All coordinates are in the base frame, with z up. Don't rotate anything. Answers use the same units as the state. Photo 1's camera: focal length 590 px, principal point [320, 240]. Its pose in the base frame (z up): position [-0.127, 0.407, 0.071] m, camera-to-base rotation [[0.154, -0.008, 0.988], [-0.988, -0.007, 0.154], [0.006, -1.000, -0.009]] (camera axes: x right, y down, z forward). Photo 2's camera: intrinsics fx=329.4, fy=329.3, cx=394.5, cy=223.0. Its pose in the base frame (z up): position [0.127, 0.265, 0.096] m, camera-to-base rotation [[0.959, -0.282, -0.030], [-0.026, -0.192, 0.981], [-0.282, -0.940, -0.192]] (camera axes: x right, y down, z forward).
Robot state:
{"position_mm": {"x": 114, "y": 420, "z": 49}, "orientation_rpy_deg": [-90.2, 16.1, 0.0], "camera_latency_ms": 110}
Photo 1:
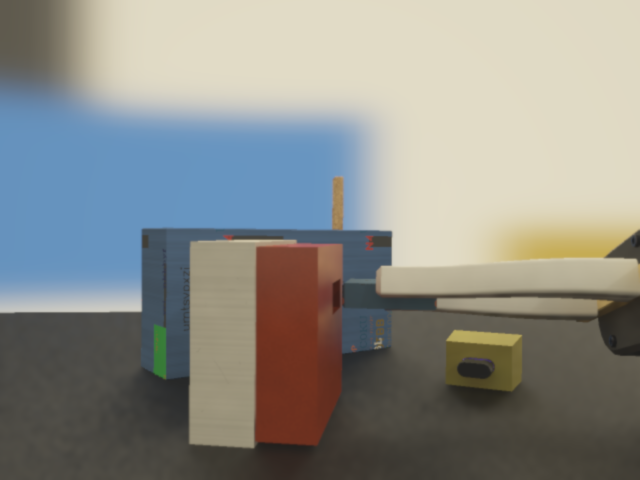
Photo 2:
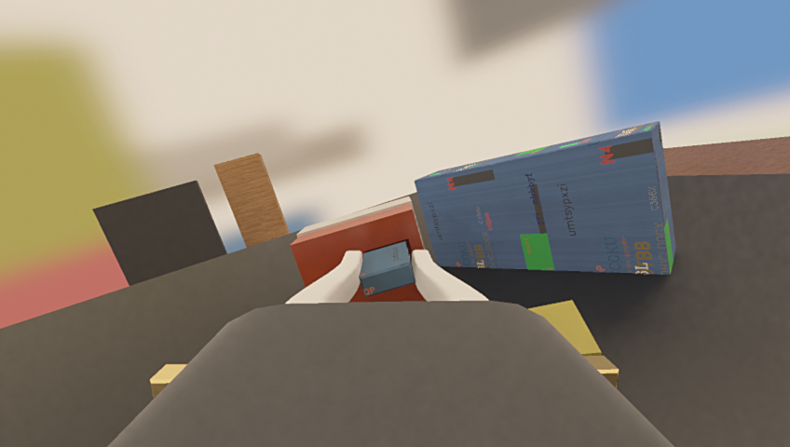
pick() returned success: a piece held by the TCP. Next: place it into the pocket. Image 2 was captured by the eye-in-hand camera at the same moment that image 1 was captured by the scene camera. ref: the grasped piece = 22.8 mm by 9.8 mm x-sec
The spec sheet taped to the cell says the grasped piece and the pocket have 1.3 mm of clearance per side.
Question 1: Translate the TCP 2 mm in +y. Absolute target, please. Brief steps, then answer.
Now at {"x": 114, "y": 420, "z": 49}
Move by {"x": 0, "y": 2, "z": 0}
x: 114 + 0 = 114
y: 420 + 2 = 422
z: 49 + 0 = 49
So: {"x": 114, "y": 422, "z": 49}
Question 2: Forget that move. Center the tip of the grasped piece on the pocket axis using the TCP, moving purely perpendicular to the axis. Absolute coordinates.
{"x": 115, "y": 420, "z": 48}
